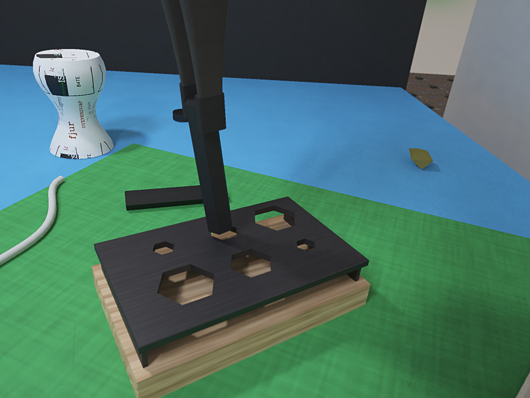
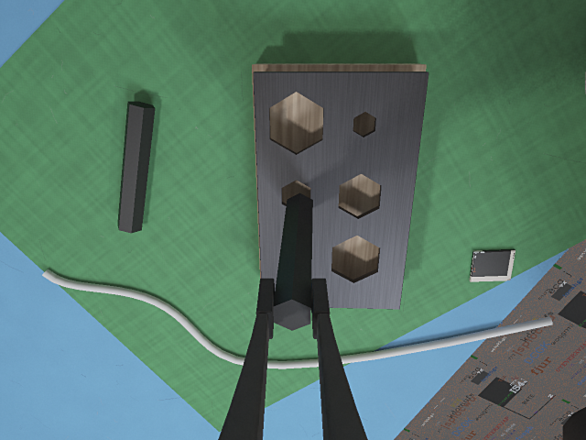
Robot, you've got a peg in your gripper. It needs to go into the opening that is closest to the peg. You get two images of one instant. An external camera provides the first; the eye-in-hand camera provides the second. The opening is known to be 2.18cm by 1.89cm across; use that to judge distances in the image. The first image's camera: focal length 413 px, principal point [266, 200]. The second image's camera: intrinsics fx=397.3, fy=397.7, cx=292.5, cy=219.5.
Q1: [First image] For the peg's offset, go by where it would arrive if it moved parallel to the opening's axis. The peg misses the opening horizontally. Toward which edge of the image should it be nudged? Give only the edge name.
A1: right
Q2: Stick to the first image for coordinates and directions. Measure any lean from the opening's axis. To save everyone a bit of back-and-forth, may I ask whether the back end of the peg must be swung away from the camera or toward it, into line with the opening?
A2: Away
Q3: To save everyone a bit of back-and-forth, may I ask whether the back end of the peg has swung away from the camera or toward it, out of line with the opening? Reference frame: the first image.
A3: Toward
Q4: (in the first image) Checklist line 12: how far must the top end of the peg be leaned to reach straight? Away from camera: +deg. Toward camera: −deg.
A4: 4°
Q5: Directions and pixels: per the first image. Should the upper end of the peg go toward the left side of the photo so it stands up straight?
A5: No
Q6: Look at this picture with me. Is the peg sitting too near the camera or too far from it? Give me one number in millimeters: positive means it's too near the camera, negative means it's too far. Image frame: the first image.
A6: +4.2 mm
